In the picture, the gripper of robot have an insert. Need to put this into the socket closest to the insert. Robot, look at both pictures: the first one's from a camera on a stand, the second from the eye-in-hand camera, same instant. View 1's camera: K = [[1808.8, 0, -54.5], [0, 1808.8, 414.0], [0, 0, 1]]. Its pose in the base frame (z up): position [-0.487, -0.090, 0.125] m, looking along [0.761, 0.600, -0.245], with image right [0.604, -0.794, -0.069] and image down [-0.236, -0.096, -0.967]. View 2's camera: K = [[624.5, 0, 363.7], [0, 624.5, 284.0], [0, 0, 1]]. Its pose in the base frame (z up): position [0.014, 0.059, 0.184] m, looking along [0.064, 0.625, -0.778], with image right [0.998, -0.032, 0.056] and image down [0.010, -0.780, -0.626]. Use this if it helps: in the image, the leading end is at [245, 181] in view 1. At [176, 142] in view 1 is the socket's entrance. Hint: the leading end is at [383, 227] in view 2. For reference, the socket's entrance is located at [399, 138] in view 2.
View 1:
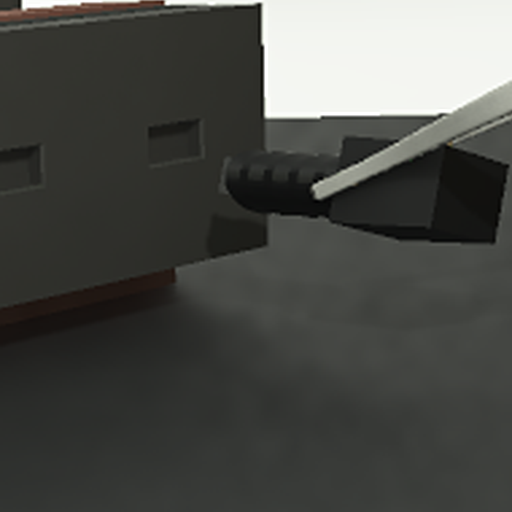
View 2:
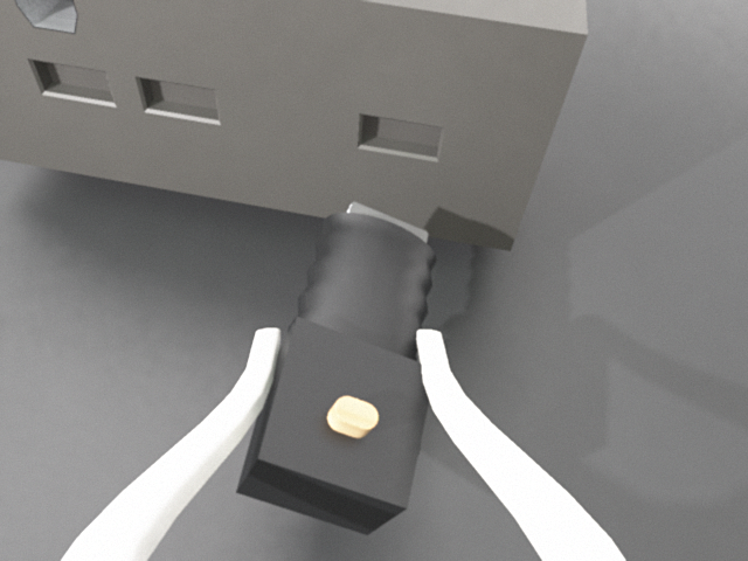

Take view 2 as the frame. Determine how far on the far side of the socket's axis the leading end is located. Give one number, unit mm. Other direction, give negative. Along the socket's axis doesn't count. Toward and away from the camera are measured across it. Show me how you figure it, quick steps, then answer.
View 2: leading end at [383, 227], socket at [399, 138]
View 1: leading end at [245, 181], socket at [176, 142]
Let g be the gap along the axis, d the offset away from view 2's camera, and s the offset to the right in view 2
s ≈ 1.8 mm
In view 2 it looks 26.6 mm out along the axis: 0.61 g + 0.79 d - 0.01 s = 26.6
In view 1 it looks 11.2 mm across the axis (down is positive): 1.0 d - 0.05 s = 11.2
Solving: g = 29.0 mm, d = 11.3 mm
So: 11.3
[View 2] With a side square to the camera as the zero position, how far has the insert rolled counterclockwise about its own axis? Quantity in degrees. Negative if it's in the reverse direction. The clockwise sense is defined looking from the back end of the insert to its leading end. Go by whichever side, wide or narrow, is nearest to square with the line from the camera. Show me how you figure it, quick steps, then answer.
Across its leading end, its midline runs from [348, 213] to [418, 242]
Square to the camera, that would run from [346, 218] to [421, 236]
So it's rolled about 12° clockwise
So: -12
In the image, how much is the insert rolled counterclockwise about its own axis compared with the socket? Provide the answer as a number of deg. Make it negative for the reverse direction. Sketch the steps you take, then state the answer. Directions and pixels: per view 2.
Across its leading end, its midline runs from [348, 213] to [418, 242]
Matched to the socket, that would run from [346, 220] to [422, 234]
So it's rolled about 17° clockwise
So: -17
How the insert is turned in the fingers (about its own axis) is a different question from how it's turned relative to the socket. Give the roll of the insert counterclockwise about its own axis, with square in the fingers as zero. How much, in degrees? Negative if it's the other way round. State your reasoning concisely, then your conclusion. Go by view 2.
Across its leading end, its midline runs from [348, 213] to [418, 242]
Square in the fingers, that would run from [346, 221] to [422, 233]
So it's rolled about 19° clockwise
So: -19
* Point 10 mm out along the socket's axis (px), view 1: [198, 143]
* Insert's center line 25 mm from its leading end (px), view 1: [306, 185]
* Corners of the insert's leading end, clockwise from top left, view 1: [224, 157], [271, 170], [265, 203], [218, 191]
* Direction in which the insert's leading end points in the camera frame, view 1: [-0.64, -0.15, 0.75]
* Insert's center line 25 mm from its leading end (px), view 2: [368, 291]
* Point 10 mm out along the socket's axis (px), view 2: [394, 158]
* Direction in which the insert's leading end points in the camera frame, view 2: [0.19, -0.76, 0.62]
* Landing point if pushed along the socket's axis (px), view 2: [398, 166]
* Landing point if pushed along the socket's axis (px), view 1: [179, 177]
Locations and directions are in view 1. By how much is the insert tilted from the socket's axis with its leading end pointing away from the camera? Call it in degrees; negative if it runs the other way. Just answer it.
0
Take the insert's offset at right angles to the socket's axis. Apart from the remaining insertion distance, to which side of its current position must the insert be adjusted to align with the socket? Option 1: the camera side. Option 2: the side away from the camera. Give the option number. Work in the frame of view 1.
1
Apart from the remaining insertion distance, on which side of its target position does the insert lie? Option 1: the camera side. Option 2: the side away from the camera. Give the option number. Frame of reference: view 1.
2
